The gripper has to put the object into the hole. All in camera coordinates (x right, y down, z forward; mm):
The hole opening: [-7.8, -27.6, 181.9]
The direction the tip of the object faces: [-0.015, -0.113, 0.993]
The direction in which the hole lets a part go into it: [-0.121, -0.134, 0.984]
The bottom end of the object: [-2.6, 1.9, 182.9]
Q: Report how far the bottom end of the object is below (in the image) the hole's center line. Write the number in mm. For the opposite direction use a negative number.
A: +29
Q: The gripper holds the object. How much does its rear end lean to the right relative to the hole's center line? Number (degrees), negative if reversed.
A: -6
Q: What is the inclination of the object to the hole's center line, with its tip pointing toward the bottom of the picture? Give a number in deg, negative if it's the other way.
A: +1
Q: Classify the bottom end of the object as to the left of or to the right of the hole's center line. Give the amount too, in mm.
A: 5 mm right
